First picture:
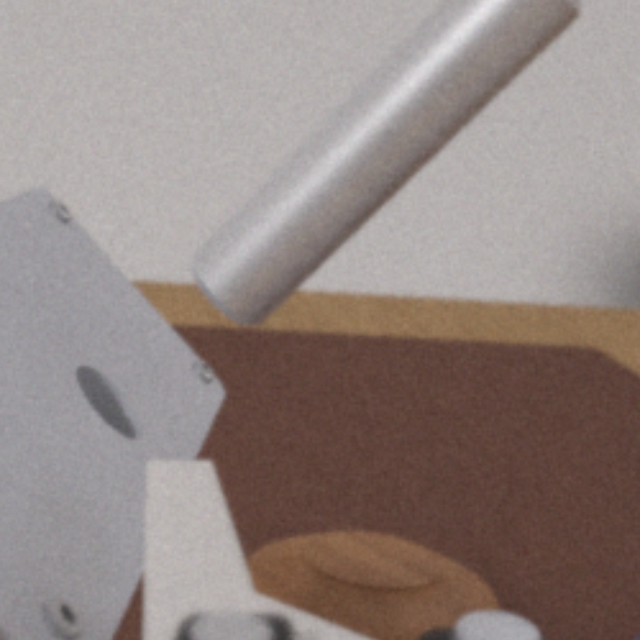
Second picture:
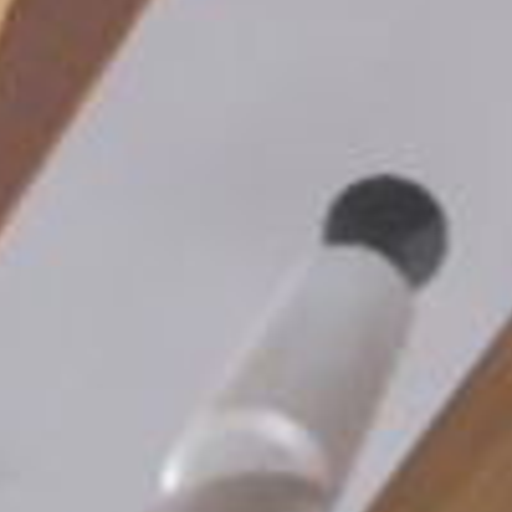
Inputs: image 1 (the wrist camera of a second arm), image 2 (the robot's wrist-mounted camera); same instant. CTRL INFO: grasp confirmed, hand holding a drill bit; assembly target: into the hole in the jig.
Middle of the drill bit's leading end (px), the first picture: x=220, y=296
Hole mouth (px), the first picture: x=109, y=402
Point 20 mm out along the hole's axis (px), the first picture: x=225, y=303
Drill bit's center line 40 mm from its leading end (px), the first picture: x=470, y=47
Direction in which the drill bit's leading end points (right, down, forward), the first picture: [-0.67, 0.65, 0.36]
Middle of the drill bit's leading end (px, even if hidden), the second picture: x=348, y=307
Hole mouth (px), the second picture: x=385, y=237
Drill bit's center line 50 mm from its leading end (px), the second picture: x=249, y=492
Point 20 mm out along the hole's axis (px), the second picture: x=377, y=288
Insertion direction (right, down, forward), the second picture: [0.06, -0.36, 0.93]
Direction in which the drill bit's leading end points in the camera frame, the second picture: [0.14, -0.35, 0.92]
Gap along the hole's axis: 20.8 mm
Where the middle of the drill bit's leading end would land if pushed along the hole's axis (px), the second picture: x=359, y=253
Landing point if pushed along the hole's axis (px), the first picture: x=99, y=401

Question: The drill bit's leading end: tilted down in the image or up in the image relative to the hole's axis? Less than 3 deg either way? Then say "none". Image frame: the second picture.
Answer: none

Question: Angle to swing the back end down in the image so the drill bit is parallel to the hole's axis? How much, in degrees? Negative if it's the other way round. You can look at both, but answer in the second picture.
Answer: 0

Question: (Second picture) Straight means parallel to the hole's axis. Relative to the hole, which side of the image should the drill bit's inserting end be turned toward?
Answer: Left

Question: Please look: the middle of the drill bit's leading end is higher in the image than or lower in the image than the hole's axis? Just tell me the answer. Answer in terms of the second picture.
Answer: Lower

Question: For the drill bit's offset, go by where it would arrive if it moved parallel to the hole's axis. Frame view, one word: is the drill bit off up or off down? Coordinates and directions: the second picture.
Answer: down

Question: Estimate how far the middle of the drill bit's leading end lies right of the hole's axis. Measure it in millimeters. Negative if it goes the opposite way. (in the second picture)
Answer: -2.5

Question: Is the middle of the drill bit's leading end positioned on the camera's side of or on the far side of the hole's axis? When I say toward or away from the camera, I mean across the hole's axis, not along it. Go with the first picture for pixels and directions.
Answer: Camera's side

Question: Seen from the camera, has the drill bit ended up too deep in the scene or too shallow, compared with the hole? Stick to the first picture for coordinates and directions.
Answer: Too shallow
